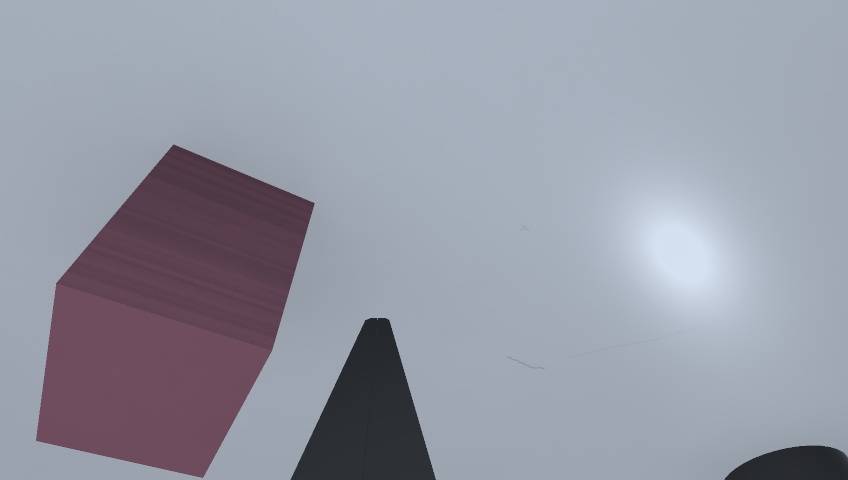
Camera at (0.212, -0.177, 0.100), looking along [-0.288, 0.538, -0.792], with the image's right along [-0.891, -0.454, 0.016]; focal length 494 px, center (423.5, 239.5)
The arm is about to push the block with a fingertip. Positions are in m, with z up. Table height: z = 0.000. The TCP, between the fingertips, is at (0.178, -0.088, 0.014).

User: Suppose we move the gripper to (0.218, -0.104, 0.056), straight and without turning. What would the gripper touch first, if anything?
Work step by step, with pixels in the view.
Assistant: Path of the gripper's tip: (378, 329) to (156, 394)
Height above the table: 0.014 m to 0.056 m
After 0.030 m, a finger hits the block at (255, 377).
Answer: The block
